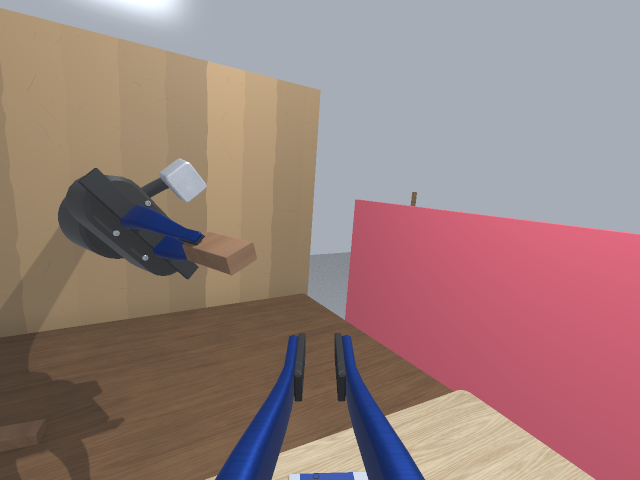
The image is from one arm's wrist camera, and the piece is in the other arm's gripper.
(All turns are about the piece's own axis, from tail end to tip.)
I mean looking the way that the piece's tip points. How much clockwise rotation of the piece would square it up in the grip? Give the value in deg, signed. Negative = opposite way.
23

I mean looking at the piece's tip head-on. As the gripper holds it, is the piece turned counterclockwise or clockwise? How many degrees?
Clockwise, 23°

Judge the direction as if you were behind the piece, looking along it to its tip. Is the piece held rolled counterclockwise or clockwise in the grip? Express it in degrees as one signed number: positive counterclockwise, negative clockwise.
23

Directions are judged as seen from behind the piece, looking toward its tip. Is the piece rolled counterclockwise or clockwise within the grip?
Counterclockwise
